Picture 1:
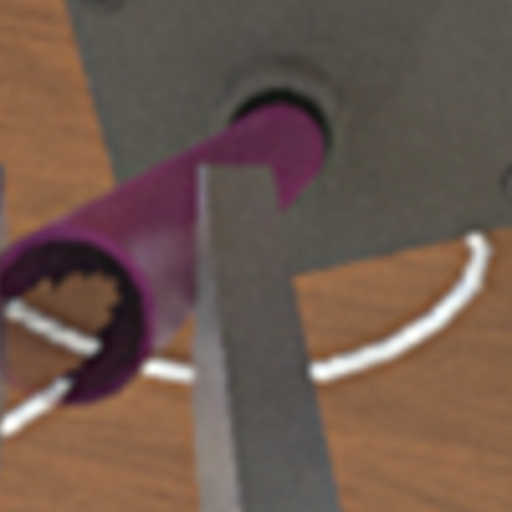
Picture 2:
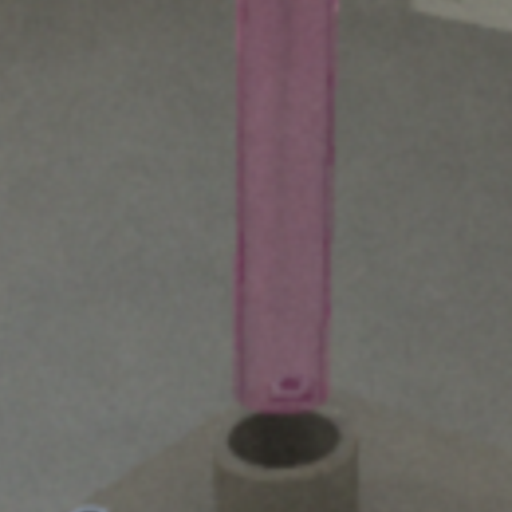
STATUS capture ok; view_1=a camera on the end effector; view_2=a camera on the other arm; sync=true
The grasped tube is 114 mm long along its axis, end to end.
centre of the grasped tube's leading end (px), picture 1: x=279, y=150
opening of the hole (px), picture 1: x=278, y=139
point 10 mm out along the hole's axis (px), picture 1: x=277, y=158
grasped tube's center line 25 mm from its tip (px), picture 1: x=253, y=170
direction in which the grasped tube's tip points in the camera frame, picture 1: [0.22, -0.18, 0.96]
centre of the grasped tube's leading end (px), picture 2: x=281, y=396
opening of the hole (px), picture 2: x=283, y=437
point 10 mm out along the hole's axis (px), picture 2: x=279, y=361
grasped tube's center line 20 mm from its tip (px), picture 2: x=283, y=224
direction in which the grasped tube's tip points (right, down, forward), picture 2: [0.00, 0.93, 0.36]
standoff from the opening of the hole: 6 mm
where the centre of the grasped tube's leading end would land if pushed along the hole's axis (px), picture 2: x=283, y=438
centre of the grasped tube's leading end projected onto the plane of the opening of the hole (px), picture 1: x=279, y=139

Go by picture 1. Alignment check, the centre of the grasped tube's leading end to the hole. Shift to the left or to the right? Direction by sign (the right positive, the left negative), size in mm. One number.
0

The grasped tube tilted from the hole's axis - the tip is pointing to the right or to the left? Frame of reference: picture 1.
right

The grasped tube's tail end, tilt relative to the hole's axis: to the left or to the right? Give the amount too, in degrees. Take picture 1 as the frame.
6° left

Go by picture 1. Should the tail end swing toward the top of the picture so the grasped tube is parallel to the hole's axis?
no
